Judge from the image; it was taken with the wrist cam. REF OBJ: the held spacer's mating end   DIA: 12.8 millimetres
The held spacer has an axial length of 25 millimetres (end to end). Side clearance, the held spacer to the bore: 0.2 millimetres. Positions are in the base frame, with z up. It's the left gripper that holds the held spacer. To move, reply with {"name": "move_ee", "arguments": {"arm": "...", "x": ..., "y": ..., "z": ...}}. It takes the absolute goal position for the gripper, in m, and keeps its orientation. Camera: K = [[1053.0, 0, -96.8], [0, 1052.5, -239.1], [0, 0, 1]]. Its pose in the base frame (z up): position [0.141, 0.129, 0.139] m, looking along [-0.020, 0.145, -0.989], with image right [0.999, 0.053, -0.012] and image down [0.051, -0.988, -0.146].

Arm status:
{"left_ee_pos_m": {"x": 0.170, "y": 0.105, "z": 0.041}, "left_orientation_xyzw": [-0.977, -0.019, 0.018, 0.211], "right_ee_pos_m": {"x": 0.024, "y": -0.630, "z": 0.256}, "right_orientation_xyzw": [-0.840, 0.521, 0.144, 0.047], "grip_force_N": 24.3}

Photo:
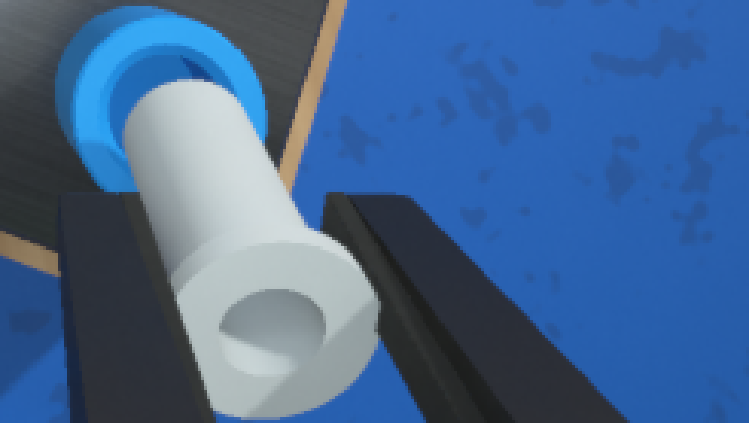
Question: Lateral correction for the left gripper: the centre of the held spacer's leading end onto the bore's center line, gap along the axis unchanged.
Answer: {"name": "move_ee", "arguments": {"arm": "left", "x": 0.170, "y": 0.105, "z": 0.041}}
